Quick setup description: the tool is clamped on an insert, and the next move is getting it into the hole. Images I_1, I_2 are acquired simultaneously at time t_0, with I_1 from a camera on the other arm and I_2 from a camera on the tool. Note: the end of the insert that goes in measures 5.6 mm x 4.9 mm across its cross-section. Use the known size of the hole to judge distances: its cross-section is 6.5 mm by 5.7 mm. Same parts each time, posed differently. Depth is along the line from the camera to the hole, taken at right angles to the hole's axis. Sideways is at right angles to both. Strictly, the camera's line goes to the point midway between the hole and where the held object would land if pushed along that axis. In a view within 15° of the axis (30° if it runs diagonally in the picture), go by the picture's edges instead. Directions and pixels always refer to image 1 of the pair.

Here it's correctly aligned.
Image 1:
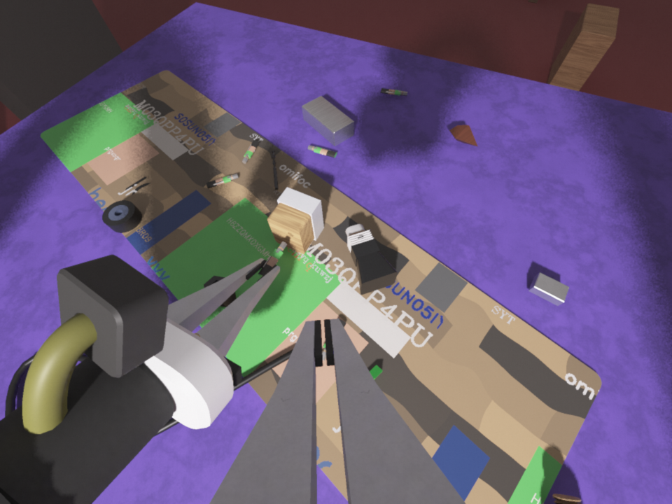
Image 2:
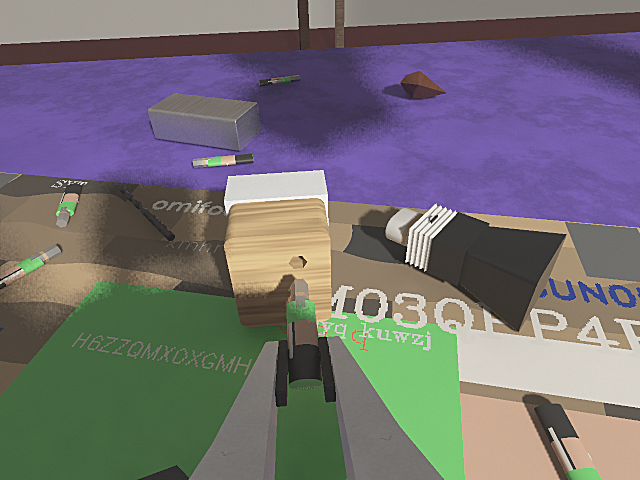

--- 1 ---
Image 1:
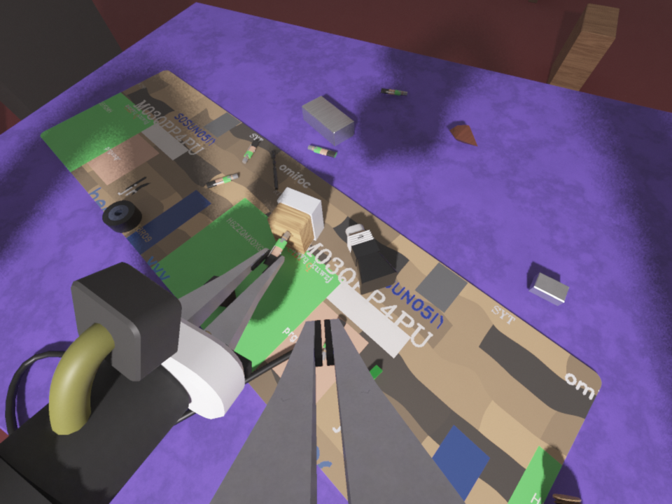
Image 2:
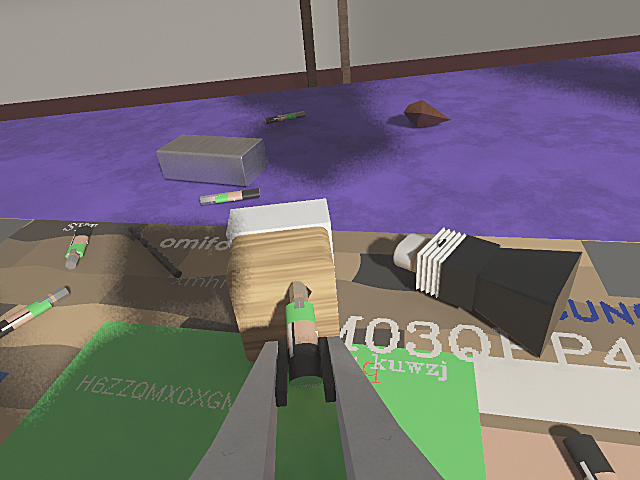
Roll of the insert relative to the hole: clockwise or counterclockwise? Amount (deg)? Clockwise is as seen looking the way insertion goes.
clockwise, 3°

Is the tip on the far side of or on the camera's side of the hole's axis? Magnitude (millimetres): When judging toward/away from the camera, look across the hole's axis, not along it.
camera's side, 2.9 mm

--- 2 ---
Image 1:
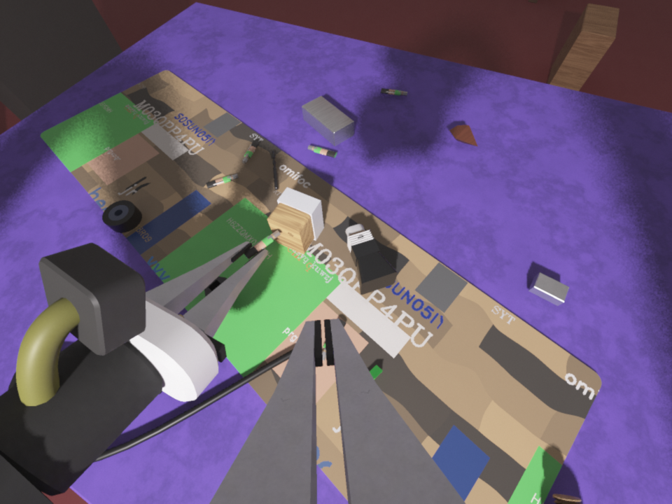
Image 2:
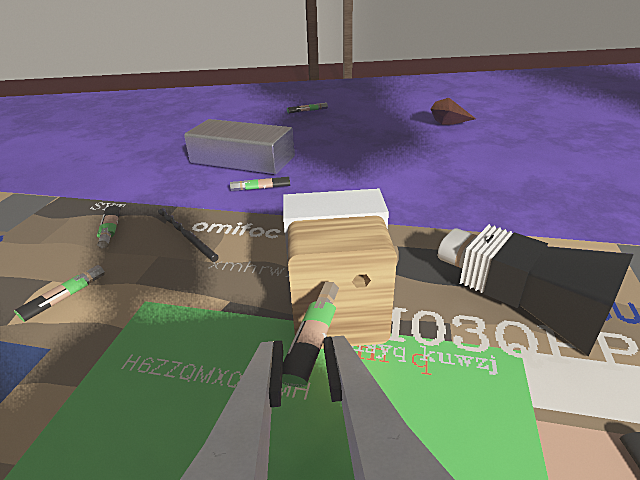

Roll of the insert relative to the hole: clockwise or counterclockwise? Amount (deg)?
counterclockwise, 10°

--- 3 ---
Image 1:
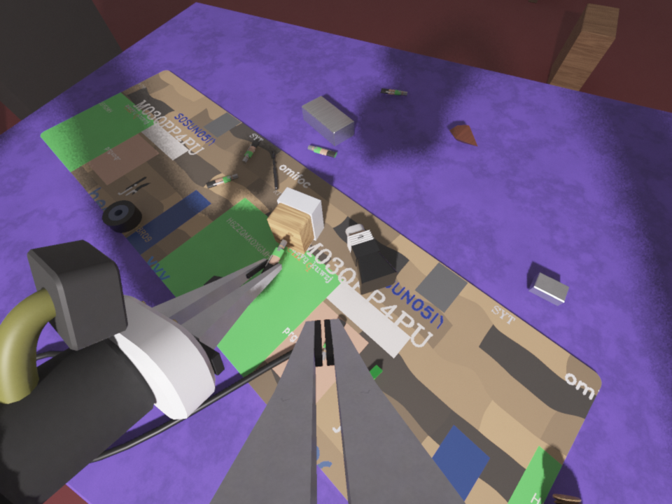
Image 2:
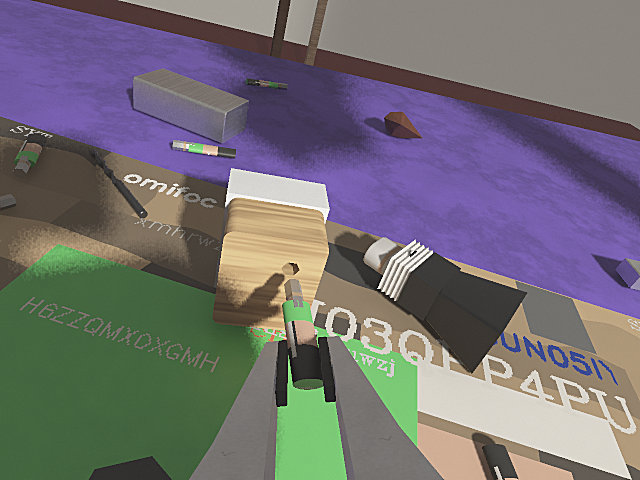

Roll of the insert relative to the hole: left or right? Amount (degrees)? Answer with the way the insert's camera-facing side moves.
right, 1°

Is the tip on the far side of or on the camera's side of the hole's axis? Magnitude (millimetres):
camera's side, 1.7 mm
